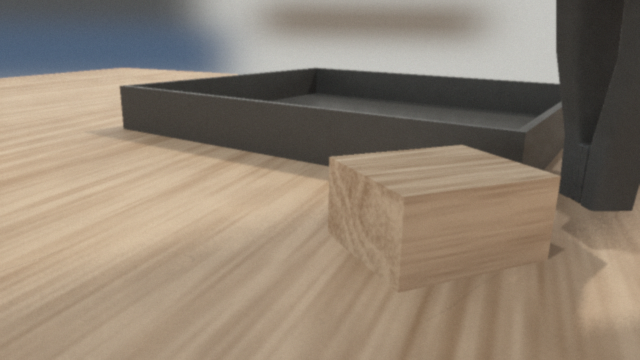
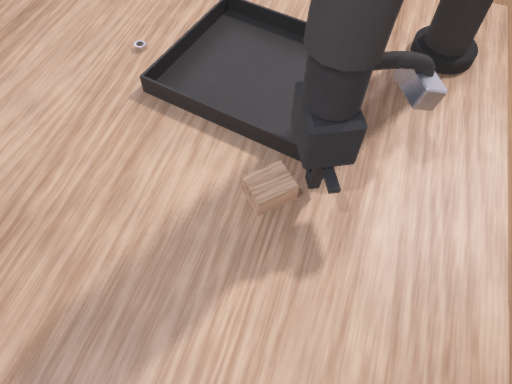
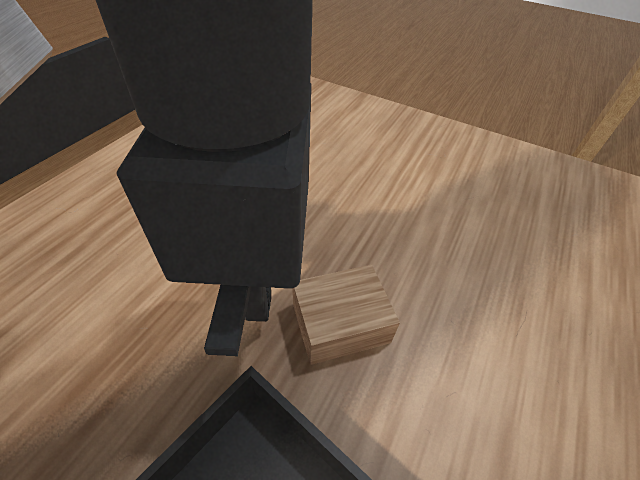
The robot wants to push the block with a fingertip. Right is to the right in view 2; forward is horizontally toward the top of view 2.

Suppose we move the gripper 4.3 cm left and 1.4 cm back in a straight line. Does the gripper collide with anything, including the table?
Yes.
